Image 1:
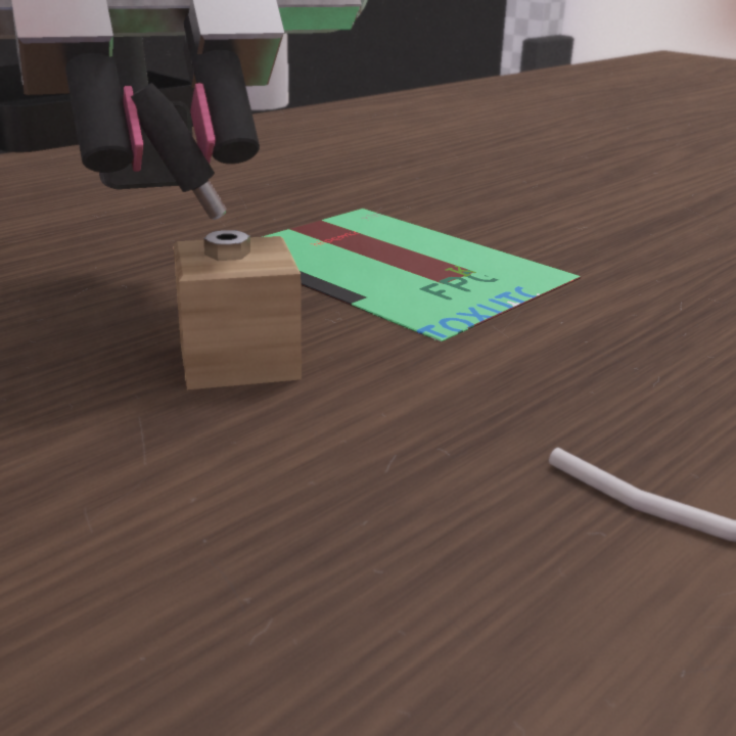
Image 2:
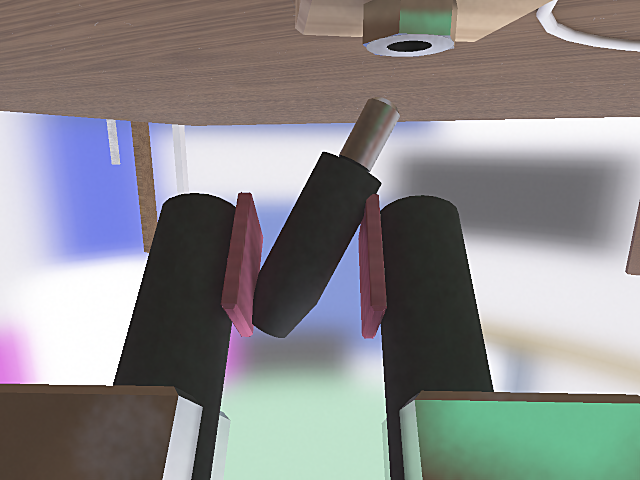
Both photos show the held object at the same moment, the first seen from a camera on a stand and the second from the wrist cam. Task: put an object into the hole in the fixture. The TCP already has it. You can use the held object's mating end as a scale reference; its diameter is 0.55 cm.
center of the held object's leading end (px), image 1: (219, 215)
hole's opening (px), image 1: (226, 237)
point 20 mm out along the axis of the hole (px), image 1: (223, 168)
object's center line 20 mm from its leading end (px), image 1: (180, 153)
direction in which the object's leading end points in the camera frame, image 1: [0.46, 0.78, 0.43]
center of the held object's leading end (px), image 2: (386, 103)
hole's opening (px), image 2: (409, 46)
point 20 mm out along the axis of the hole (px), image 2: (400, 189)
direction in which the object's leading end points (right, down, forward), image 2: [0.47, -0.88, -0.07]
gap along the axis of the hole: 7 mm
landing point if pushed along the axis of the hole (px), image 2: (388, 51)
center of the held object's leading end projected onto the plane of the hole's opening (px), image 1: (220, 240)

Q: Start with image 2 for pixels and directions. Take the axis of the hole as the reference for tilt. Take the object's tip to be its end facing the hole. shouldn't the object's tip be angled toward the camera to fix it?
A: yes

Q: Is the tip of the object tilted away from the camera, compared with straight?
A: Yes

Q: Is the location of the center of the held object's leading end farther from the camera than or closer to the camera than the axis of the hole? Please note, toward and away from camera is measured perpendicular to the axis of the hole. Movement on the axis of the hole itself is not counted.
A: farther

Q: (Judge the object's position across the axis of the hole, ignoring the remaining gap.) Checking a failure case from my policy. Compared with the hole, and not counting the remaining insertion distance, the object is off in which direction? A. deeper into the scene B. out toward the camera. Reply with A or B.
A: A

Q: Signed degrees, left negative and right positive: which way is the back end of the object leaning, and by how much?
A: -25°

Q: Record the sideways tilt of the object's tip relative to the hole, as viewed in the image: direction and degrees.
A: Right, 25°
